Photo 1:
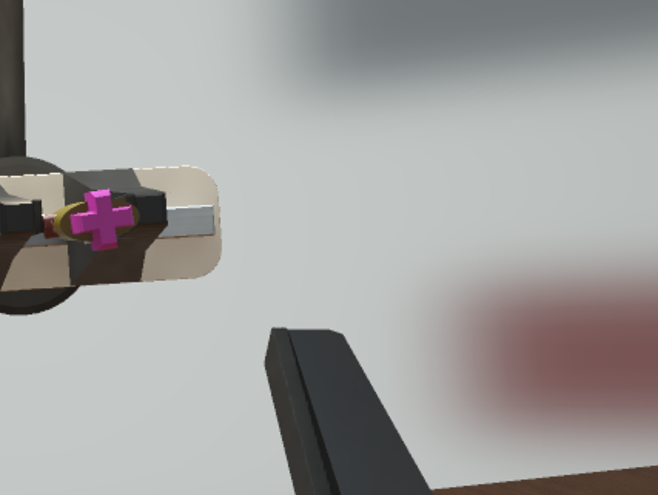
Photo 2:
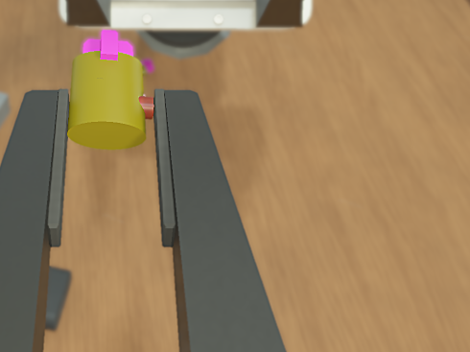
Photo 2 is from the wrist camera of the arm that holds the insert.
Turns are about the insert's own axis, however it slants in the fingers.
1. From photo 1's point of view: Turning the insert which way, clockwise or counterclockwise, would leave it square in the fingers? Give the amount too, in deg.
Clockwise, 5°
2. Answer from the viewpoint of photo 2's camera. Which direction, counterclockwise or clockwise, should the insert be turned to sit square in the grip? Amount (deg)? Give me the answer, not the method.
Counterclockwise, 5°
